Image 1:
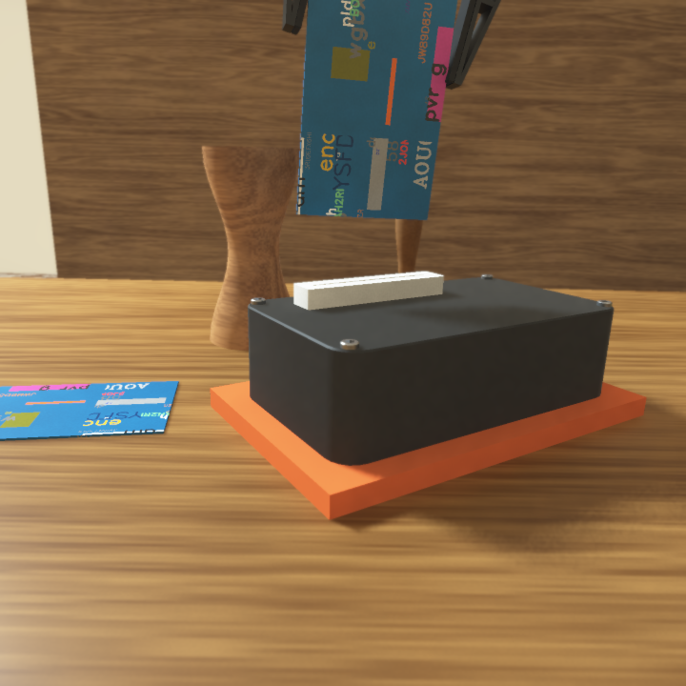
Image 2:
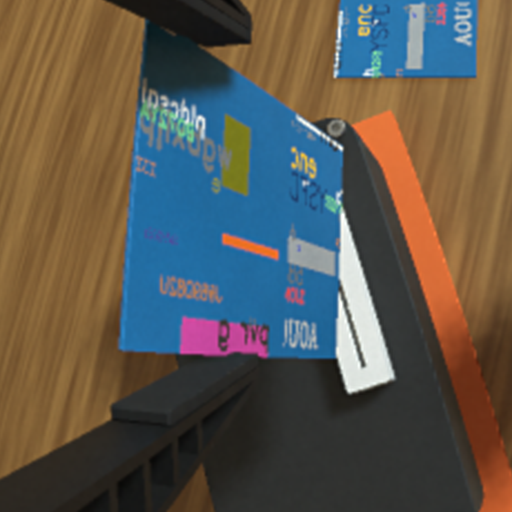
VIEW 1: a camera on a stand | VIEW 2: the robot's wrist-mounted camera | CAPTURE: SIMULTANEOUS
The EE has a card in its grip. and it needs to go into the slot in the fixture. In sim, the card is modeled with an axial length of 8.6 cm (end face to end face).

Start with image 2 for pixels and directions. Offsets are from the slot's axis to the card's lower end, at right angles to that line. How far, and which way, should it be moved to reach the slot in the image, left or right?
7.1 mm left
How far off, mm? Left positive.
-7.1 mm
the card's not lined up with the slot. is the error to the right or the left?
to the right
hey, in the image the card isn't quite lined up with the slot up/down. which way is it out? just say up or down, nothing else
up
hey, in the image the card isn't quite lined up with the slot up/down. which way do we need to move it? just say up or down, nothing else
down
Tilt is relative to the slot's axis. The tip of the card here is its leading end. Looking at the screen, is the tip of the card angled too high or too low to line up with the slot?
Too high
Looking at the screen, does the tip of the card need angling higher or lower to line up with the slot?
Lower
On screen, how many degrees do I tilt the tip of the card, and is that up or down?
2°, down
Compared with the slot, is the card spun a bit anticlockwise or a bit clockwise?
clockwise
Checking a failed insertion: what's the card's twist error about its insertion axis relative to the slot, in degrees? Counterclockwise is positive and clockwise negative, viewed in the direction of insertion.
-20°
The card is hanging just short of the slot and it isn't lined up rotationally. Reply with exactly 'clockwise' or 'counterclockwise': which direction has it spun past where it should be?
clockwise
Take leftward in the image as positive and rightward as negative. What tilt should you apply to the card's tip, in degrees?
7°
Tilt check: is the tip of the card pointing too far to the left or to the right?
right
